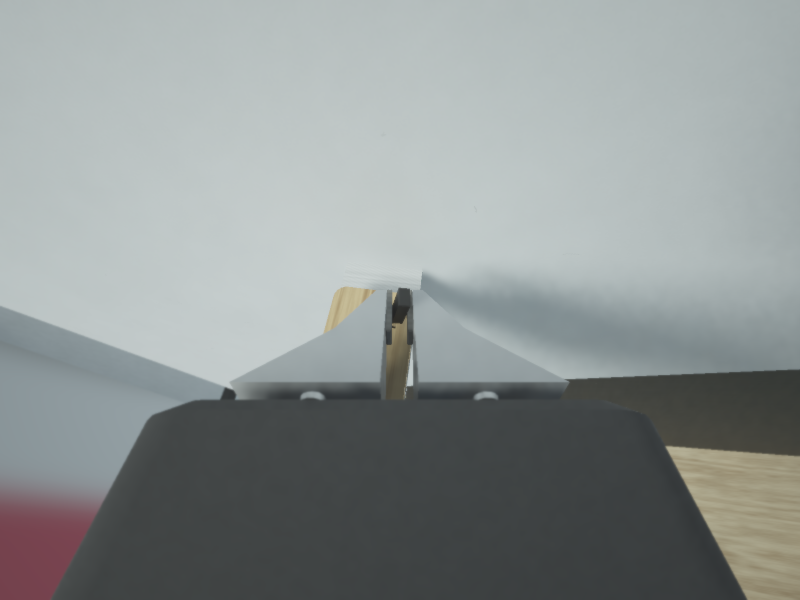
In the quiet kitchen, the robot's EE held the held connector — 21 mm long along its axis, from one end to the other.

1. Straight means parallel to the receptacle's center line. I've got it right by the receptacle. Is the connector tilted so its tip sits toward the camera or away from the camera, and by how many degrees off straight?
Tip away from the camera, 5°

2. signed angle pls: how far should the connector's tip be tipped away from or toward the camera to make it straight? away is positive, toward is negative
-5°

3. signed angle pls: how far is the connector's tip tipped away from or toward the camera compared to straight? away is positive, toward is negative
+5°

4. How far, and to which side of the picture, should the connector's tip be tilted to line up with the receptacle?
9° to the right

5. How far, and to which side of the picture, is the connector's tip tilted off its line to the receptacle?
9° to the left

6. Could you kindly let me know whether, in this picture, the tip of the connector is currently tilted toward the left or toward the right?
The tip is tilted toward the left.
